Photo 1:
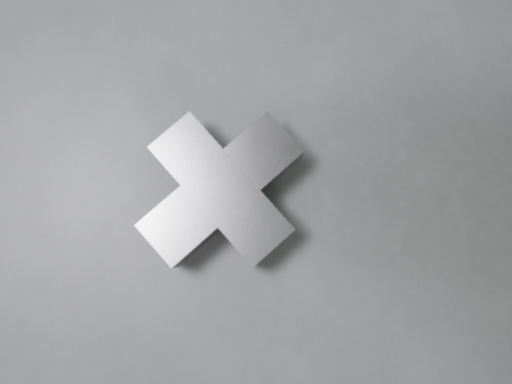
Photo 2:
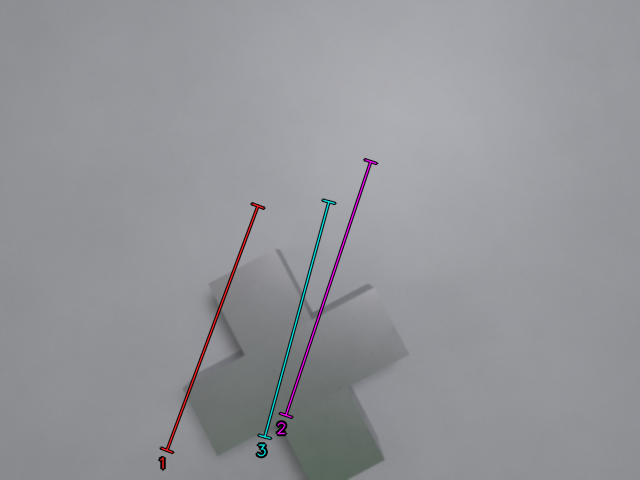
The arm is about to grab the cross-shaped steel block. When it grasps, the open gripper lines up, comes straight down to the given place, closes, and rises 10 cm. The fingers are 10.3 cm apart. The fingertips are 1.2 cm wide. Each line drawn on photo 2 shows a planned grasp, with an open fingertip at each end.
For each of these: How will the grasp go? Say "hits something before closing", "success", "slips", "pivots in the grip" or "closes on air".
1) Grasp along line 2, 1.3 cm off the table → hits something before closing
